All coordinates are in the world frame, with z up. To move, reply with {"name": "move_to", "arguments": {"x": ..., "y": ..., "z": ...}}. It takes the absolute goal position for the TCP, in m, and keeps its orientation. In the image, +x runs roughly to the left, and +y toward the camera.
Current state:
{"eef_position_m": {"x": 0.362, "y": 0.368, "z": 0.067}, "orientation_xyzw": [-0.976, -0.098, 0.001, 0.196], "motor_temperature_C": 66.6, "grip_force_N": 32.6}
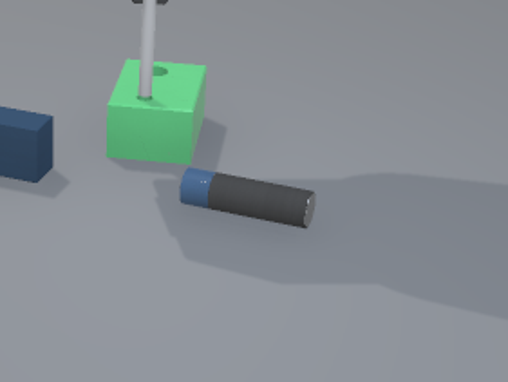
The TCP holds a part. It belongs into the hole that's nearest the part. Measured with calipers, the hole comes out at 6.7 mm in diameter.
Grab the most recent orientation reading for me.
[-0.976, -0.098, 0.001, 0.196]
